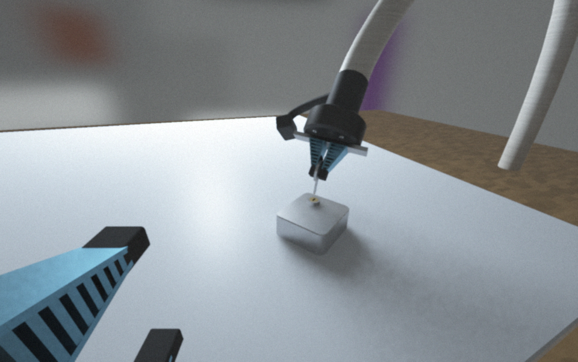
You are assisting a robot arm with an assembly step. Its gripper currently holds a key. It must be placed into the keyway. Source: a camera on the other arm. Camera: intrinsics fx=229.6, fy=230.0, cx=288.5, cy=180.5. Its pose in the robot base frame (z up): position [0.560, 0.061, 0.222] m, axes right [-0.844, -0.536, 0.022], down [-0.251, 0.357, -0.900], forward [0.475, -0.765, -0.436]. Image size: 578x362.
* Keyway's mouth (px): (313, 199)
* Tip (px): (314, 193)
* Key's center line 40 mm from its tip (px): (319, 166)
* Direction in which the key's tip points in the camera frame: [-0.10, 0.86, 0.50]
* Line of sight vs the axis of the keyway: 59.9°
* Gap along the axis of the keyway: 9 mm
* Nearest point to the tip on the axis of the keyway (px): (314, 193)
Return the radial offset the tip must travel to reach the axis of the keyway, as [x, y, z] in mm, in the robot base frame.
[0.2, 0.1, 0.0]
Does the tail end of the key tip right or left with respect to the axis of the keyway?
Right
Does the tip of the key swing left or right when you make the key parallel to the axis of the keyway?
Right
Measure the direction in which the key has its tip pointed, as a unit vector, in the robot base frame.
[0.11, -0.02, -0.99]
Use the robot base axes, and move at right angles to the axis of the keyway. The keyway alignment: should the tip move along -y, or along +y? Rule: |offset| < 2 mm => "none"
none
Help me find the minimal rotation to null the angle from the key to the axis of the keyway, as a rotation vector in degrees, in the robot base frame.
[1, 6, 0]
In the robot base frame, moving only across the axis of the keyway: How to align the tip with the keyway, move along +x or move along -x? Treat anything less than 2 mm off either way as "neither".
neither
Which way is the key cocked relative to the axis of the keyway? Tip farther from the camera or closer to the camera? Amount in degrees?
Farther, 3.4°
